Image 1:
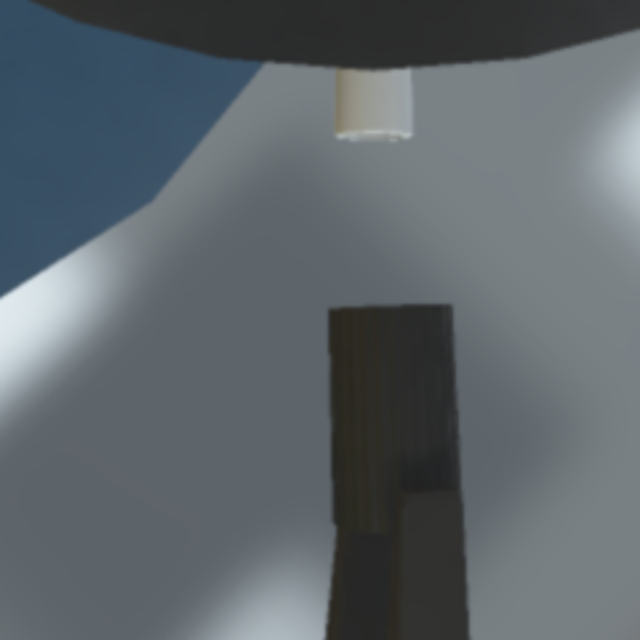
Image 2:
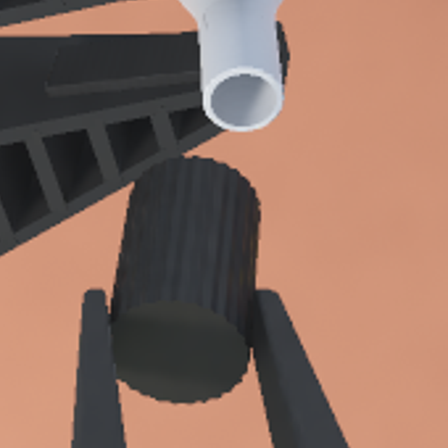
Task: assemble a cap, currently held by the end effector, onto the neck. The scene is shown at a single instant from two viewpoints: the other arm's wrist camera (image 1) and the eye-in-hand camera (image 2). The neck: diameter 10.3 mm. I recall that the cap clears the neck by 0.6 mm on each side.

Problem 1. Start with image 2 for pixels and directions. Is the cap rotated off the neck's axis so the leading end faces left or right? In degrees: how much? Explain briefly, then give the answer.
Leading end at [194, 207]
20 mm back along its center line: [179, 323]
If it were straight, that would be at [199, 325]
The difference has a component of 19.6 px left
At about 9.31 px/mm, that's 19.6 / 9.31 = 2.1 mm
Its back end leans asin(2.1 / 20) = 6° that way, so its leading end points right
Final answer: right, 6°
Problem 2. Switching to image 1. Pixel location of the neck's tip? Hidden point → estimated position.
[373, 136]
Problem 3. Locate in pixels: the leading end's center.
[390, 306]
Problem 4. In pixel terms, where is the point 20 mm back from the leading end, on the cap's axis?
[396, 477]
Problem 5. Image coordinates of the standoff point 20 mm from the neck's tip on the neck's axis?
[373, 288]
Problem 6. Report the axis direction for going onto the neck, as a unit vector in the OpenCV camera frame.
[0.00, -0.99, 0.13]
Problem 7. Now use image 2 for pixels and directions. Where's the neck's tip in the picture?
[243, 100]
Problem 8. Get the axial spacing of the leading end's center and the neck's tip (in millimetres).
21.8 mm
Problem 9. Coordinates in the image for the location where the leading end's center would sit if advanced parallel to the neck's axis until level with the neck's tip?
[189, 98]
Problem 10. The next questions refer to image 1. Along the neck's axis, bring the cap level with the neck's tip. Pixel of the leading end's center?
[389, 131]
